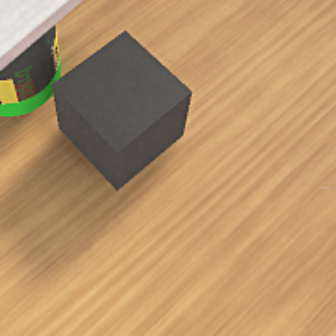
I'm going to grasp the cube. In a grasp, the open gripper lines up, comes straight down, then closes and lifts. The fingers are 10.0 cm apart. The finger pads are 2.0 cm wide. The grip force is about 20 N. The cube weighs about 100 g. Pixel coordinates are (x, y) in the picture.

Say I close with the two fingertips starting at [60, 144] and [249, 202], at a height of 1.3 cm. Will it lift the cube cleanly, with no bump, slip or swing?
No
